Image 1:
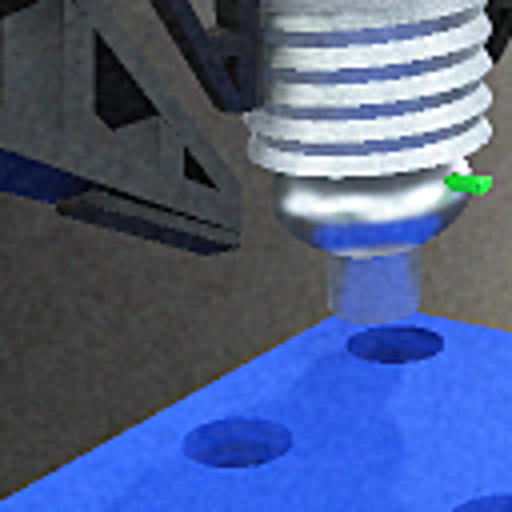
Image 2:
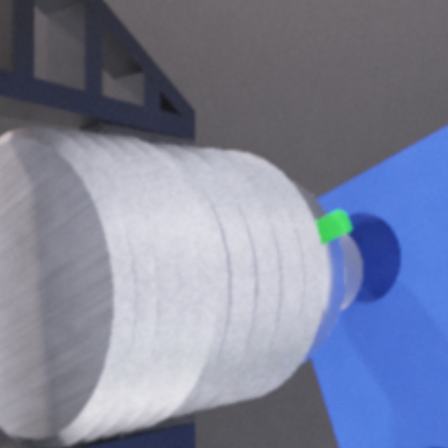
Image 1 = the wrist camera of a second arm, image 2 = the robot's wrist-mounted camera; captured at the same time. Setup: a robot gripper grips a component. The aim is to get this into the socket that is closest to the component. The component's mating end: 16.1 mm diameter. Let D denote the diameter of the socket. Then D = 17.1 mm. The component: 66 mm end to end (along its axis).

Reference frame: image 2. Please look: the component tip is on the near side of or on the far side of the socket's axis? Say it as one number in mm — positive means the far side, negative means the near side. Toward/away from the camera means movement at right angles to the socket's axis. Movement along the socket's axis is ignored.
2.9
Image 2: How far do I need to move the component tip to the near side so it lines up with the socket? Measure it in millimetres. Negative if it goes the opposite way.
2.9
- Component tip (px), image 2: (326, 269)
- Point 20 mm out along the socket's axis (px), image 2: (294, 256)
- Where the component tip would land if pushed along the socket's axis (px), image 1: (375, 341)
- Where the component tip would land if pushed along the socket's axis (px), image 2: (346, 269)
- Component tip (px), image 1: (375, 306)
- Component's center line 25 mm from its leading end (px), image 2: (236, 275)
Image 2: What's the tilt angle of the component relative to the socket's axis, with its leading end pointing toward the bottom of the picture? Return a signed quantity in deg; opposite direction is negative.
-3
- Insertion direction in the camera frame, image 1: [0.06, 0.84, 0.54]
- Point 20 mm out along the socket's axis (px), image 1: (395, 230)
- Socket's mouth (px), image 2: (360, 258)
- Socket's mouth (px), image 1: (395, 343)
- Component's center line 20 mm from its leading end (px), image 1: (370, 191)
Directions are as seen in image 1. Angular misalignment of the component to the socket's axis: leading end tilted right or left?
Right
